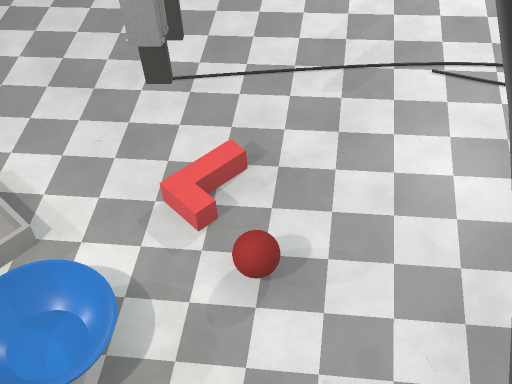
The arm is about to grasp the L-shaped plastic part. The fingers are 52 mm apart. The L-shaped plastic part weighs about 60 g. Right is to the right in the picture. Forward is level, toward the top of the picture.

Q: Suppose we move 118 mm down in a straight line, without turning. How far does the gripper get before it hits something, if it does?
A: All the way
